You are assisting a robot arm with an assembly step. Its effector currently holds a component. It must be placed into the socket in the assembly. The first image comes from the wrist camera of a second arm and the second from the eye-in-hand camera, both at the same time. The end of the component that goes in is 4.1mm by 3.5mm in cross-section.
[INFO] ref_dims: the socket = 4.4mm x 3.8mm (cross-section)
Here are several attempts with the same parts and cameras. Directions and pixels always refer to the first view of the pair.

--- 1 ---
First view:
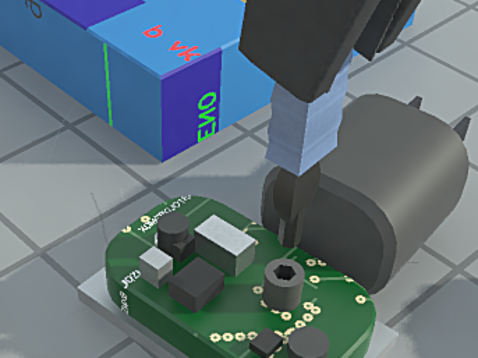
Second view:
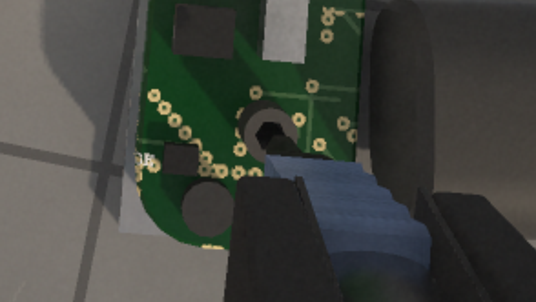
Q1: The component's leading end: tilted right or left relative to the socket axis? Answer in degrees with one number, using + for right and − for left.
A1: 0

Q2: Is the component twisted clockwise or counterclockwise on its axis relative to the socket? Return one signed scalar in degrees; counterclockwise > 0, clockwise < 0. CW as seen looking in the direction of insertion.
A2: 0
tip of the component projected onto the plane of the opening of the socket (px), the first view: [284, 272]

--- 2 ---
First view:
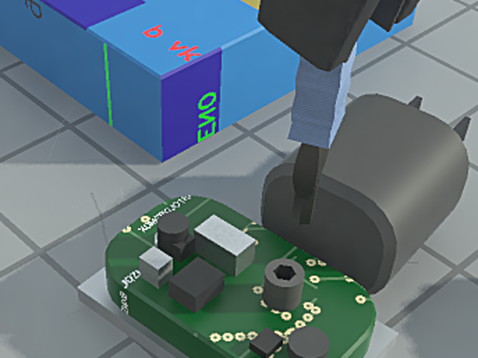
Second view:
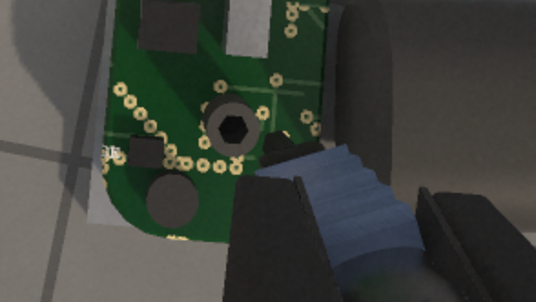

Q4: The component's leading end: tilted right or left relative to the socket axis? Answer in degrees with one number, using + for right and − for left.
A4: 0

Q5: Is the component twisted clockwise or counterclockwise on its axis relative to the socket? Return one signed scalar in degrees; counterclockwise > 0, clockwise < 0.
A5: +21
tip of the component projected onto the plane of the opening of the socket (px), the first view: [295, 258]
